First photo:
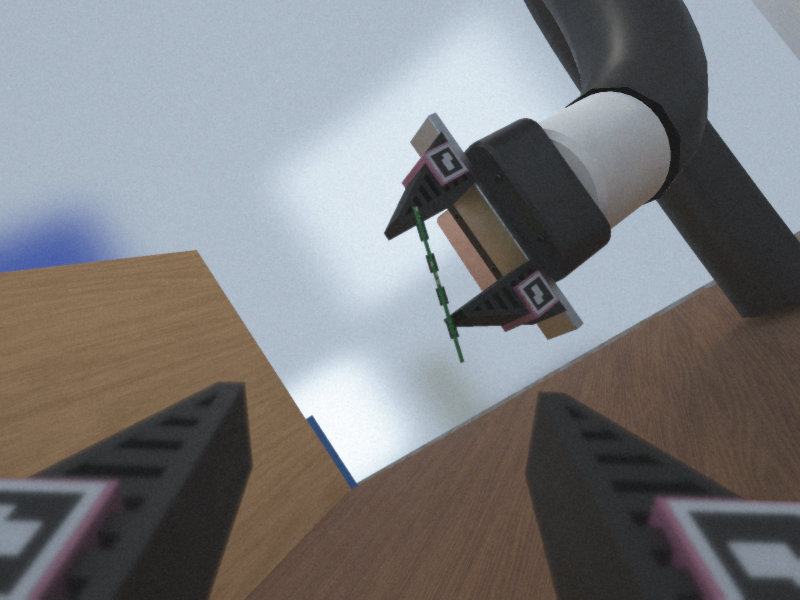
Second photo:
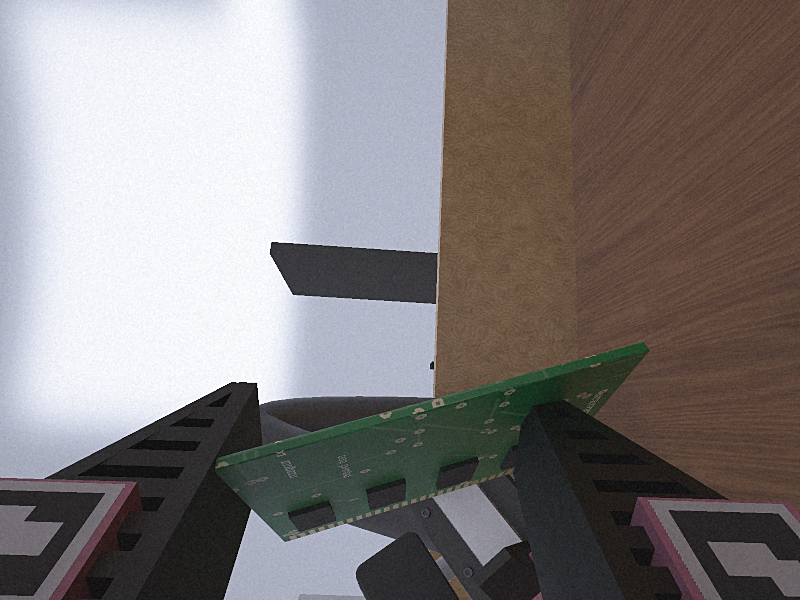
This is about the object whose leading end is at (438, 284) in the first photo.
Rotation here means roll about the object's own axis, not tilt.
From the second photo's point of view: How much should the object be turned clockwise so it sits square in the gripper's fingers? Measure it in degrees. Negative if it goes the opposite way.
18
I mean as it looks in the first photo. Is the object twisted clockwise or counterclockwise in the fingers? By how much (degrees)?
clockwise, 18°
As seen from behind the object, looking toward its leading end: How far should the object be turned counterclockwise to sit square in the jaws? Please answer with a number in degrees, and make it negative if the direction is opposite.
-18
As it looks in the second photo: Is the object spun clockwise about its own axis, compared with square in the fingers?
no
